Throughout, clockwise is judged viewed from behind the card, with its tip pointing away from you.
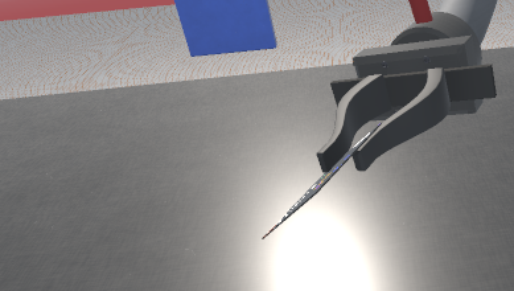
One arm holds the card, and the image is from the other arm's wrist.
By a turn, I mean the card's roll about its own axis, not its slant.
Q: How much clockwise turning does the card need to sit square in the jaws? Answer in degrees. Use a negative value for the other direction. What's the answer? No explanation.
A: -31.5
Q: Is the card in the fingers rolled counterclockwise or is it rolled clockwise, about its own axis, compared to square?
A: Clockwise
